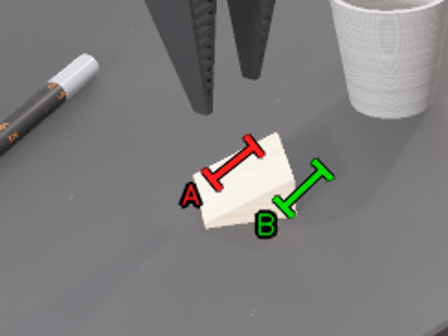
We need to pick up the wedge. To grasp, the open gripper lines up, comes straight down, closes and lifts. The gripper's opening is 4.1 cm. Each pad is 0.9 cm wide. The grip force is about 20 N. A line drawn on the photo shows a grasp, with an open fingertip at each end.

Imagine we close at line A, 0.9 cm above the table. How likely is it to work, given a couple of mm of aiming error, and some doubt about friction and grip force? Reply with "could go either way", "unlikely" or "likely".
unlikely
